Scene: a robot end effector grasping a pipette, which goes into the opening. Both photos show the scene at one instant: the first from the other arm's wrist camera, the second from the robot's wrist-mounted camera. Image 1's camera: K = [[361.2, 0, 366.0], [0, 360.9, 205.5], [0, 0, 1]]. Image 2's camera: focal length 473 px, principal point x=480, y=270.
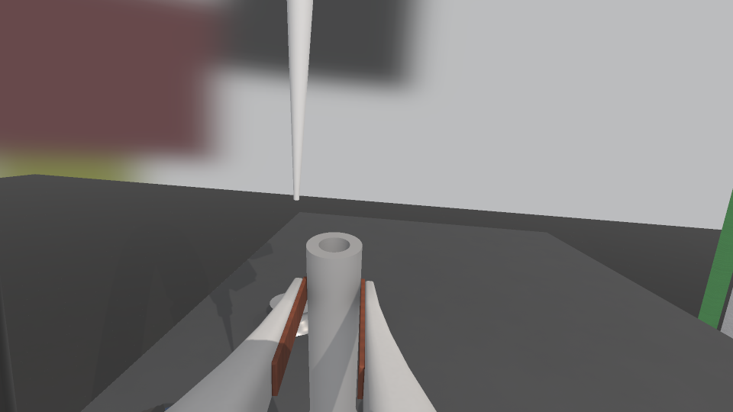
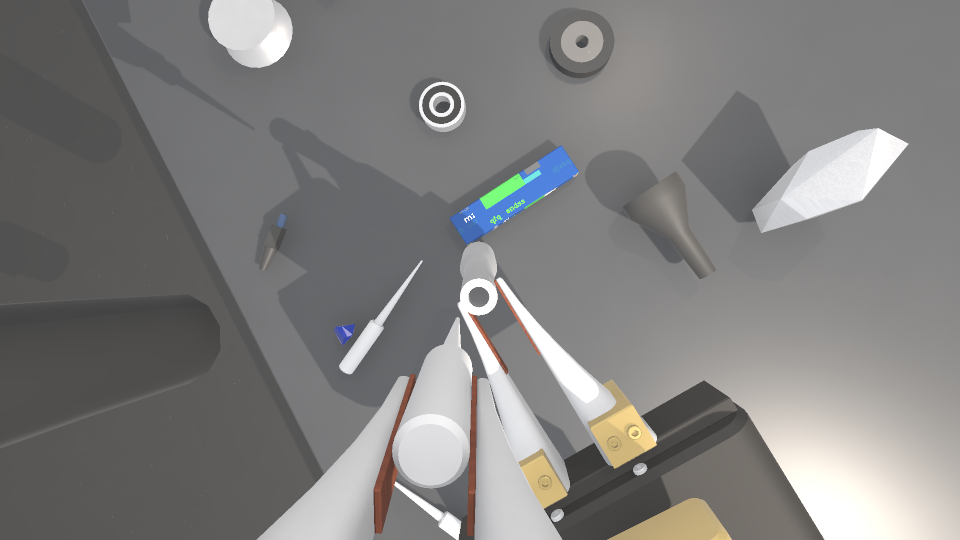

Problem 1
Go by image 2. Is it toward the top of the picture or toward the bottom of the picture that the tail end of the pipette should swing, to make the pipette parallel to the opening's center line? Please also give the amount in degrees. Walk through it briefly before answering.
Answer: Tip at x=457, y=319
50 mm back along its center line: x=448, y=362
If it were straight, that would be at x=448, y=376
The difference has a component of 13.9 px toward the top of the picture
At about 4.11 px/mm, that's 13.9 / 4.11 = 3.4 mm
Its tail end leans asin(3.4 / 50) = 4° that way, so its tip points toward the bottom of the picture
Answer: 4° down

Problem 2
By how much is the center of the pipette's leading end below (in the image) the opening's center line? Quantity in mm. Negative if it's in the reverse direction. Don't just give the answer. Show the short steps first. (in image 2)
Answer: Tip at x=457, y=319, opening at x=478, y=297
Gap along the axis ≈ 11.5 mm
Pushed straight in, it lands at x=459, y=310
Its miss has a component of 13.4 px toward the bottom of the picture
Scale that way ≈ 2.71 px/mm
Offset = 13.4 / 2.71 = 4.9 mm
Answer: 4.9

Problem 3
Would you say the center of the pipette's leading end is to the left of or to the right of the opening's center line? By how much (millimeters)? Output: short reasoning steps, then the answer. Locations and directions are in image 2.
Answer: Tip at x=457, y=319, opening at x=478, y=297
Gap along the axis ≈ 11.5 mm
Pushed straight in, it lands at x=459, y=310
Its miss has a component of 19.8 px to the left
Scale that way ≈ 2.78 px/mm
Offset = 19.8 / 2.78 = 7.1 mm
Answer: 7.1 mm left
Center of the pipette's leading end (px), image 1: x=296, y=199
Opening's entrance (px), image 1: x=334, y=244
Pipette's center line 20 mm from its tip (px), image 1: x=298, y=108
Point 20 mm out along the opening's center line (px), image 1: x=335, y=164
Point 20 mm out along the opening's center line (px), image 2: x=478, y=310
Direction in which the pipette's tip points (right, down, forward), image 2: [-0.01, -0.10, 1.00]
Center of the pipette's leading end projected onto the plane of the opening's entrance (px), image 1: x=297, y=244

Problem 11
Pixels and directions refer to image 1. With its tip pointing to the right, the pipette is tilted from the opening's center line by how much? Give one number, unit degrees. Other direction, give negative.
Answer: -3
